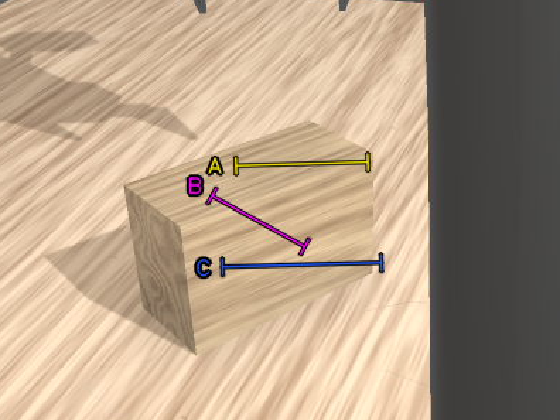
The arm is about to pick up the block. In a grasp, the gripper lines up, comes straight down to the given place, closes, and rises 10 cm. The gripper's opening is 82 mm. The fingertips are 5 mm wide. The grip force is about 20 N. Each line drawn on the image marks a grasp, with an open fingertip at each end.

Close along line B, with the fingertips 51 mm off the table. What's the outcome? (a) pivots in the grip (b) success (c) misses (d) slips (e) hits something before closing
b
